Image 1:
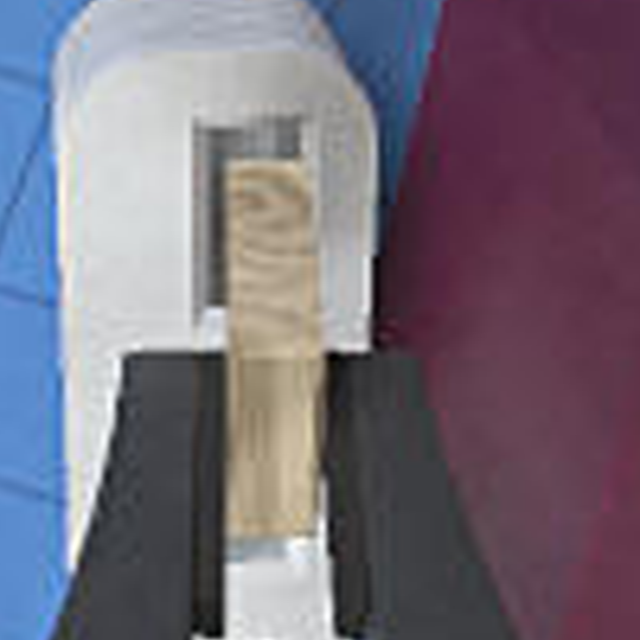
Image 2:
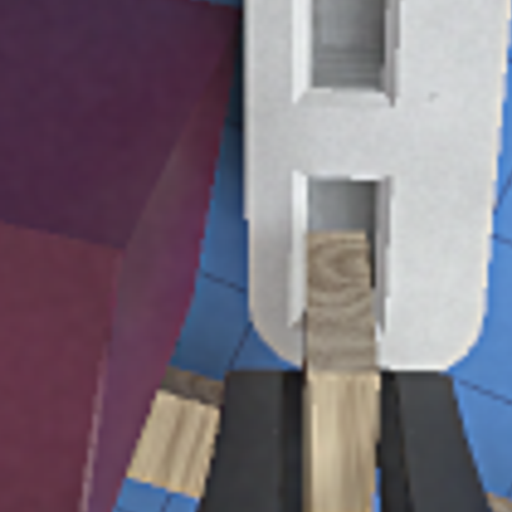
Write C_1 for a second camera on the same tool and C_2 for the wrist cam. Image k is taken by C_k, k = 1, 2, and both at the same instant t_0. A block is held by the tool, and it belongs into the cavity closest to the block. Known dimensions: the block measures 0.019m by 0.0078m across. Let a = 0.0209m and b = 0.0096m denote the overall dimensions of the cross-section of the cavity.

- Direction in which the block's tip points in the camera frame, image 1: [0.02, -0.47, 0.88]
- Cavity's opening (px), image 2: [339, 254]
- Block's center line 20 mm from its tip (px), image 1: [270, 343]
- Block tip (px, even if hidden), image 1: [265, 241]
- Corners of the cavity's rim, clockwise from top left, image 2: [305, 182], [377, 186], [372, 322], [303, 317]
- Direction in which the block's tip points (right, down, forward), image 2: [0.02, -0.47, 0.88]
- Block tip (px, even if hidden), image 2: [333, 294]
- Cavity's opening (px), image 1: [255, 226]
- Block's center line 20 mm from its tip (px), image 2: [337, 372]
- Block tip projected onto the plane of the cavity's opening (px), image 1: [255, 209]
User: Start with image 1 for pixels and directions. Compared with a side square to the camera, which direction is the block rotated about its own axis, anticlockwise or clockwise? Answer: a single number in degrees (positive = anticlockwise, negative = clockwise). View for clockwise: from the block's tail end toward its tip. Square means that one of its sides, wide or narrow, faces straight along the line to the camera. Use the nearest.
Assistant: -4
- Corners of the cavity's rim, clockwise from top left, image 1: [210, 135], [303, 131], [297, 312], [208, 316]
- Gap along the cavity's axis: 7.9 mm
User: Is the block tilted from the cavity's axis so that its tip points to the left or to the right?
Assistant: Right
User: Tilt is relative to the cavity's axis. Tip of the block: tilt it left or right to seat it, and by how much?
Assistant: Left by 7°
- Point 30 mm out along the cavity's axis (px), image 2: [315, 372]
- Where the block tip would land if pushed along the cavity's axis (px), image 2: [339, 266]
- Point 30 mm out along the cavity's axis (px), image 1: [299, 365]
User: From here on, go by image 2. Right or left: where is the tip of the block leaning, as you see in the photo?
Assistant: left
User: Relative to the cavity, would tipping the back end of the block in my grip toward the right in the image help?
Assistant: No
